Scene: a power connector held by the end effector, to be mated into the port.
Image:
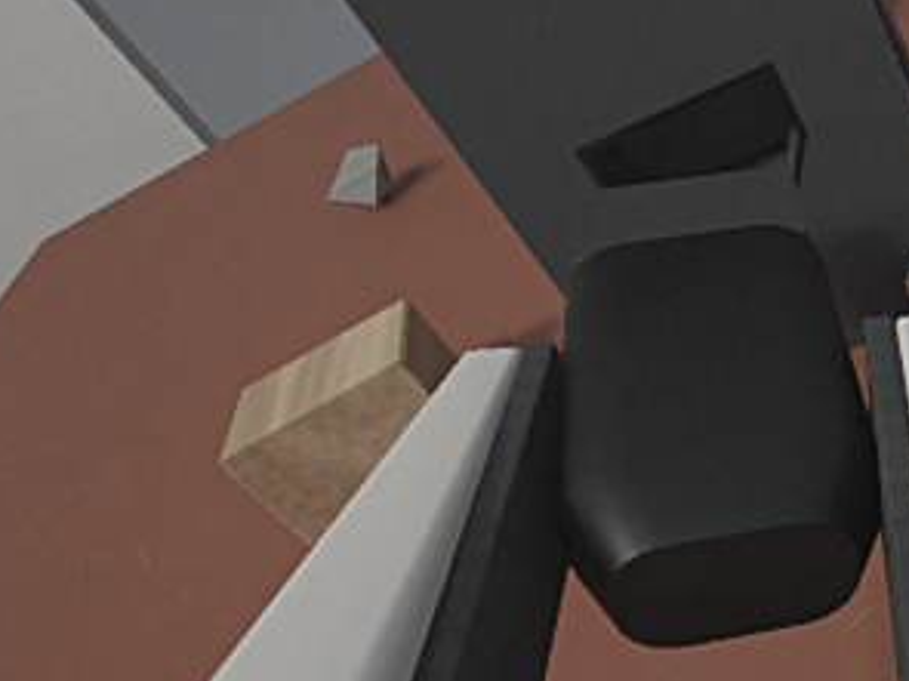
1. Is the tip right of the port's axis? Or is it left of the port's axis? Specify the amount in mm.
Left, 1.0 mm

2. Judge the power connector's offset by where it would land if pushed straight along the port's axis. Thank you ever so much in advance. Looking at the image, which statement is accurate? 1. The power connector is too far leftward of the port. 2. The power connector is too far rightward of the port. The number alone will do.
1

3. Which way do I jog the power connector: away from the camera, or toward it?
toward

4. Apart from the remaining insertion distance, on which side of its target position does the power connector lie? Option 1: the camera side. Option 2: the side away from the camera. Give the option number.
2

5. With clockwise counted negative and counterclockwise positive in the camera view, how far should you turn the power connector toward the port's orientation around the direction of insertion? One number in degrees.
+20°

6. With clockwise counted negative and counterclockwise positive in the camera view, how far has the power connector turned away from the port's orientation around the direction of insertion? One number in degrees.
-20°

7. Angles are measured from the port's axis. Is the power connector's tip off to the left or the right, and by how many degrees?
The left, 5°

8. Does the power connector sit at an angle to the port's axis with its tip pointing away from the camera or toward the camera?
Toward
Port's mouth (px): [704, 163]
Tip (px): [691, 230]
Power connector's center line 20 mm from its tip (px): [708, 362]
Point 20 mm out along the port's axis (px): [700, 265]
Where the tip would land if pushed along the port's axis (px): [694, 180]
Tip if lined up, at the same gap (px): [702, 212]
